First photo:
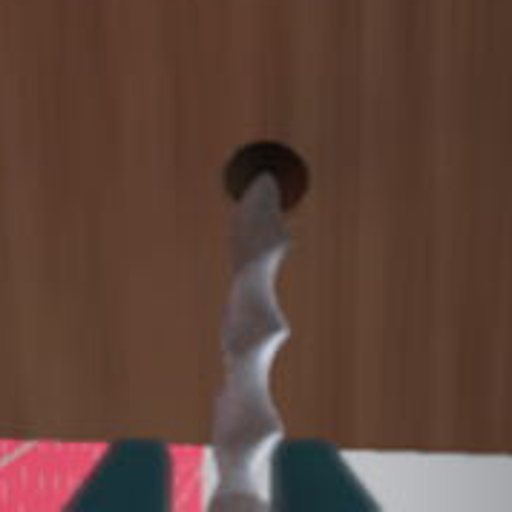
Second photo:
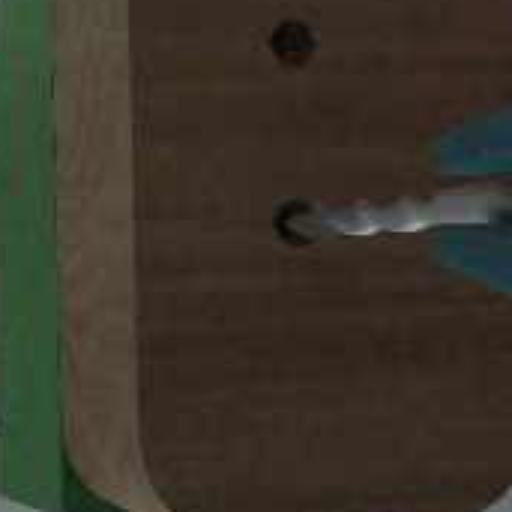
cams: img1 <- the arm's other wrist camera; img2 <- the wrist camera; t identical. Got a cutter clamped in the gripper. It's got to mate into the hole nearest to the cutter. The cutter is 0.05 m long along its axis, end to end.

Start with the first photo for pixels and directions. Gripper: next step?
It's lined up and straight, so slide it straight in.
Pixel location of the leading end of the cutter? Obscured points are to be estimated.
(265, 200)
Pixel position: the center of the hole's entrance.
(266, 181)
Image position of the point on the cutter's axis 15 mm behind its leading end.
(253, 357)
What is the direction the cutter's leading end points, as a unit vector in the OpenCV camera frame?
[0.05, -0.37, 0.93]
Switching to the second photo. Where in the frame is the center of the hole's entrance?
(298, 223)
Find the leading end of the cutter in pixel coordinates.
(301, 222)
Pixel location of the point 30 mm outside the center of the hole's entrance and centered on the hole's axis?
(455, 205)
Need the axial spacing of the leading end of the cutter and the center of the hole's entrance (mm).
1
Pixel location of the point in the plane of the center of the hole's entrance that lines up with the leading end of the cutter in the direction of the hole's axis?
(295, 223)
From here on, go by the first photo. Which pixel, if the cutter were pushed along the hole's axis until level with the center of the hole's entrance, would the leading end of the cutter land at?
(266, 186)
